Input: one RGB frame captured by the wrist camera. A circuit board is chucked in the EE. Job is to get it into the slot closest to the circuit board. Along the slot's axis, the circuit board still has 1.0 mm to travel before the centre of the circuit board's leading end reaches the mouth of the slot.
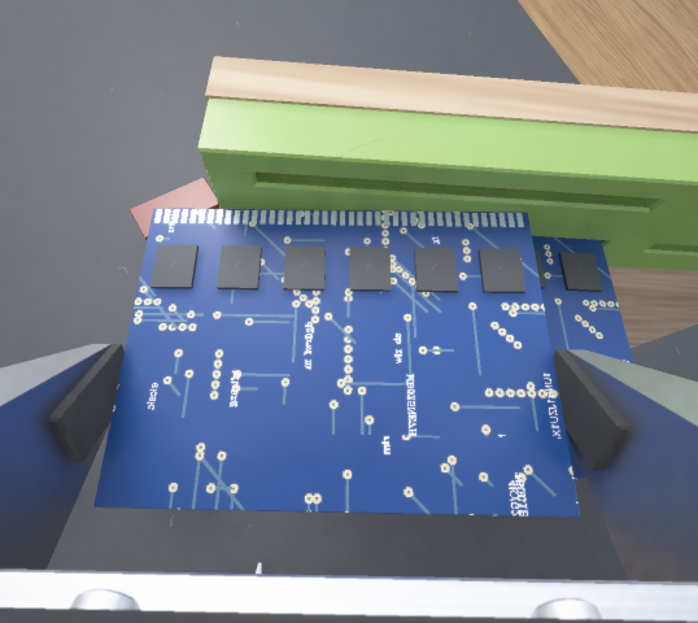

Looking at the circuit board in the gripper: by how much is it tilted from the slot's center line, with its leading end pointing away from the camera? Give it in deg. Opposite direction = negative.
-3.3
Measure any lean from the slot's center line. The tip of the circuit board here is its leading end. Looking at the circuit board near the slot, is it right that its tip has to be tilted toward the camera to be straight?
No
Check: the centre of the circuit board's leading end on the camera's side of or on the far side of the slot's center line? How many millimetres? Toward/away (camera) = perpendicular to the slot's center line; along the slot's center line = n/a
far side, 1.9 mm
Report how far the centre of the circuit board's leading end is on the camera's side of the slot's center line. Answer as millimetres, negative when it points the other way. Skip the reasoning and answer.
-1.9
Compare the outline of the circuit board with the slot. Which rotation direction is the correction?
Clockwise
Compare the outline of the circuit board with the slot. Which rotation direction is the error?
Counterclockwise
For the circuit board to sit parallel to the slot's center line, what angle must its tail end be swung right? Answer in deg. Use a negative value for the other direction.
-0.5
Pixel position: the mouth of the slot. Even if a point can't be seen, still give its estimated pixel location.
(459, 192)
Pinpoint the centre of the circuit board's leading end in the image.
(339, 211)
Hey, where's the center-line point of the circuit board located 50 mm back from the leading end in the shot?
(336, 441)
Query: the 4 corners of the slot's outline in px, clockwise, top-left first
(257, 174), (658, 200), (646, 210), (259, 184)
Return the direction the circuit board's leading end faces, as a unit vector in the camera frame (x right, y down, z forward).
[0.02, -0.95, 0.32]
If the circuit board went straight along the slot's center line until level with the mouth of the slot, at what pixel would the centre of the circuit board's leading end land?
(339, 208)
